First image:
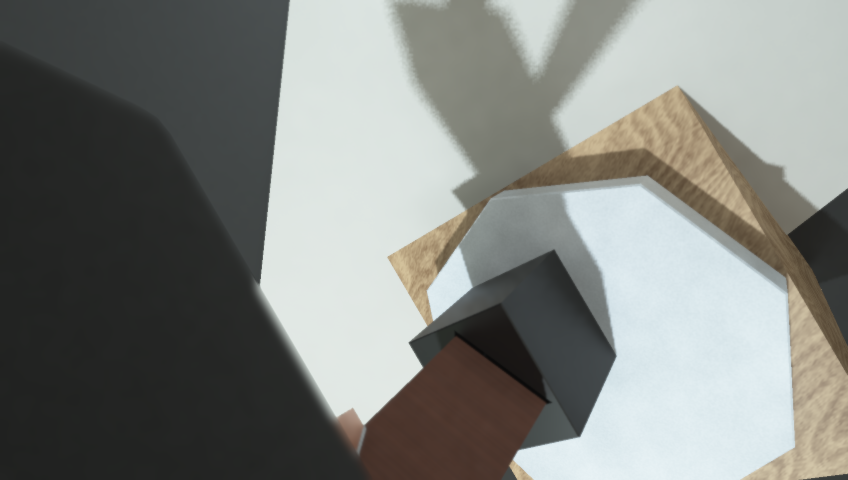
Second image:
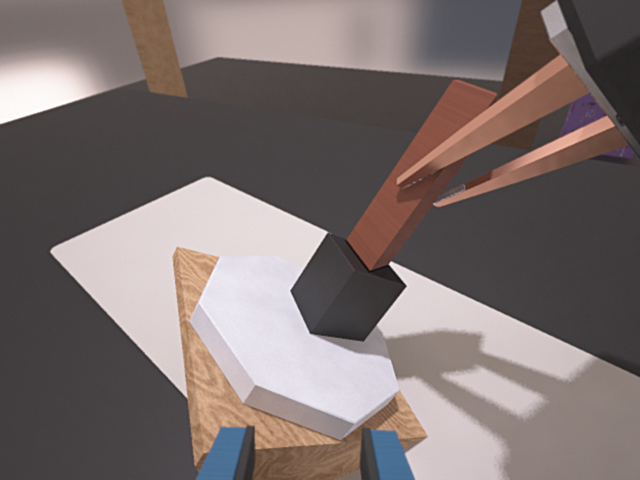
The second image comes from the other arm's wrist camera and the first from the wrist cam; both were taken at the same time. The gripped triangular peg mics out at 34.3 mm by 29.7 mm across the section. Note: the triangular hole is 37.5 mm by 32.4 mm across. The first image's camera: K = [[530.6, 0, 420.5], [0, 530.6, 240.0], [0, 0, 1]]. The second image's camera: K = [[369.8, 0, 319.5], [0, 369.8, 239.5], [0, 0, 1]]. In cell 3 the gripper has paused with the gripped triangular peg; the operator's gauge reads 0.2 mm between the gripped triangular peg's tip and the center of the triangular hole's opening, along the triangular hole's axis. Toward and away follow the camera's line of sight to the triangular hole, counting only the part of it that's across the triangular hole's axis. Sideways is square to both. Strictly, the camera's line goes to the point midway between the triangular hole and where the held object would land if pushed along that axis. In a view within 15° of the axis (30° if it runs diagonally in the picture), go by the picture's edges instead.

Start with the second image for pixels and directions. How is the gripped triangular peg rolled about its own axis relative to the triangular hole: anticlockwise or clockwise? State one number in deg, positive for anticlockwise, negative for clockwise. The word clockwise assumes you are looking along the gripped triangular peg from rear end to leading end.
0
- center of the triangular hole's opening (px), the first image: (487, 387)
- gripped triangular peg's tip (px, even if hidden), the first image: (488, 386)
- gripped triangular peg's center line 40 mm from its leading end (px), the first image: (426, 465)
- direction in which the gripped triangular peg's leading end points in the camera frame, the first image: [0.51, -0.30, 0.80]
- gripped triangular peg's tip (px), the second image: (367, 259)
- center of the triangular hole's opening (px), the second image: (367, 258)
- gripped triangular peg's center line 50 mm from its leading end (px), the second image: (412, 195)
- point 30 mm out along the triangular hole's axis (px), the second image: (393, 221)
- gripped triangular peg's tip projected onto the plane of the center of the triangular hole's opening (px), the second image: (367, 259)
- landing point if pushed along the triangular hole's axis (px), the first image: (488, 386)
